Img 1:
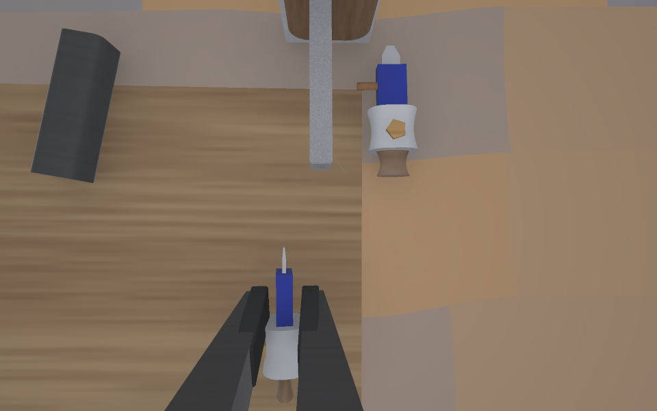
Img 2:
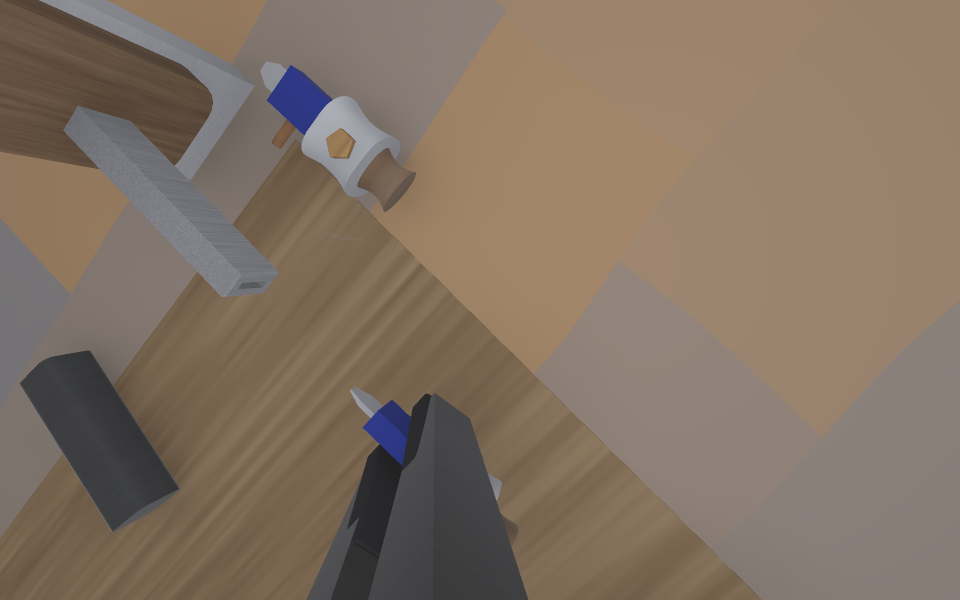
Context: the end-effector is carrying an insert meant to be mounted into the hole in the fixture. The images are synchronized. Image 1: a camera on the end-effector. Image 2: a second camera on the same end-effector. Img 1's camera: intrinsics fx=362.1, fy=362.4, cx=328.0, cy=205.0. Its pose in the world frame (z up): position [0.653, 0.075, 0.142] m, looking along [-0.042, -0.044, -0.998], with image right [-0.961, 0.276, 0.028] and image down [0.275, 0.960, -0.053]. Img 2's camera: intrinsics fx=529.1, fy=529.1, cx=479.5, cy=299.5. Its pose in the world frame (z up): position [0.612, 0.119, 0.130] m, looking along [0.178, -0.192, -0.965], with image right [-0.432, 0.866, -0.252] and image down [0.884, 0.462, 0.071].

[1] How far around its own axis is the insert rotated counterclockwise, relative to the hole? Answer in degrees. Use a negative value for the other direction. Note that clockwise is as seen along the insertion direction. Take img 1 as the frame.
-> -6

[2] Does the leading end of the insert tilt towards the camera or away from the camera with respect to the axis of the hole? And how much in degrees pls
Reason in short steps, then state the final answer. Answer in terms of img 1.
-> Leading end at [283, 247]
50 mm back along its center line: [285, 393]
If it were straight, that would be at [283, 398]
The difference has a component of 4.9 px away from the camera
At about 1.4 px/mm, that's 4.9 / 1.4 = 3.5 mm
Its back end leans asin(3.5 / 50) = 4° that way, so its leading end points towards the camera
=> Towards, 4°

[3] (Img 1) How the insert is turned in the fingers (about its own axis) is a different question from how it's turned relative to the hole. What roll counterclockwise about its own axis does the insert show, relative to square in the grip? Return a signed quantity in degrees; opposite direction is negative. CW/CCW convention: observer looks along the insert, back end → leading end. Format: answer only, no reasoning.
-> -6

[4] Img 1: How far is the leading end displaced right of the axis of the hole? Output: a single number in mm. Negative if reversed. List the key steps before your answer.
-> Leading end at [283, 247], hole at [321, 166]
Gap along the axis ≈ 23.9 mm
Pushed straight in, it lands at [283, 177]
Its miss has a component of 36.7 px left
Scale that way ≈ 3.2 px/mm
Offset = 36.7 / 3.2 = 11.5 mm
=> -11.5

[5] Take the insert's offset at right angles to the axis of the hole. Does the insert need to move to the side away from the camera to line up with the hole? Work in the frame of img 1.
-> No

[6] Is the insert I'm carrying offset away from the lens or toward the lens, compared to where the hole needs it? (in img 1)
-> It's offset away from the lens.
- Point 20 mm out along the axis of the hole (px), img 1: [321, 237]
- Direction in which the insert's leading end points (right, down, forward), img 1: [-0.01, -1.00, -0.02]
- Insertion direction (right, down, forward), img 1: [-0.01, -1.00, 0.05]
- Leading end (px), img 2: [352, 388]
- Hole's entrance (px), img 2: [252, 285]
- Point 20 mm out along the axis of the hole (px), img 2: [321, 356]
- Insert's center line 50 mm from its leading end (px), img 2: [508, 538]
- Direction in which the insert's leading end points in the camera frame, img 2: [-0.73, -0.68, 0.07]
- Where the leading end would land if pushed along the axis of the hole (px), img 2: [285, 319]

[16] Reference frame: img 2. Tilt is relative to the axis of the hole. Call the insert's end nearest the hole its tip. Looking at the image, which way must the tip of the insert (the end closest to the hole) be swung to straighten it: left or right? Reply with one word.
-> right
